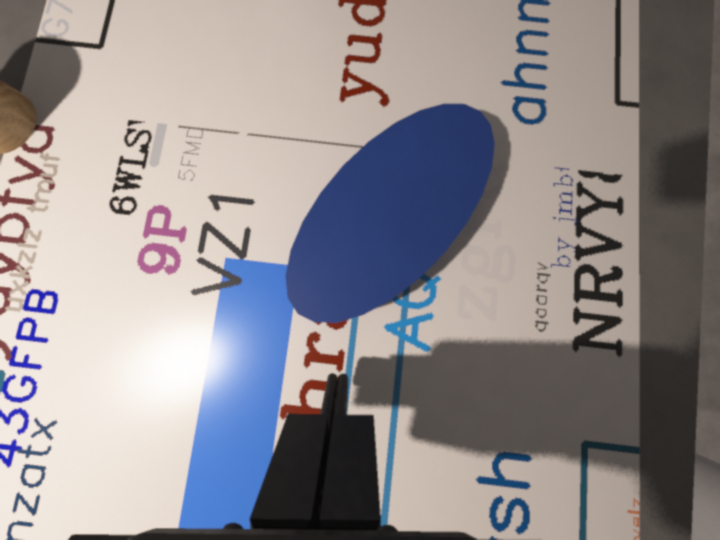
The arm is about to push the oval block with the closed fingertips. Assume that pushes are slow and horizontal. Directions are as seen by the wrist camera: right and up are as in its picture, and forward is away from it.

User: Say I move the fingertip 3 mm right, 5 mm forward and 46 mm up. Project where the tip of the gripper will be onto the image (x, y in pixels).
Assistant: [343, 293]

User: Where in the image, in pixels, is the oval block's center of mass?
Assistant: [391, 213]

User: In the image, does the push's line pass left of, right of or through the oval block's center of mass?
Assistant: Left of it

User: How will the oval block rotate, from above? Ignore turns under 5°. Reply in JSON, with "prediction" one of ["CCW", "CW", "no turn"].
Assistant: {"prediction": "CW"}

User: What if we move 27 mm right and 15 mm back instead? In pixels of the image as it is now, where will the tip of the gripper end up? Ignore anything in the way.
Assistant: [395, 399]

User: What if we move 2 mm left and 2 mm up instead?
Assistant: [335, 381]
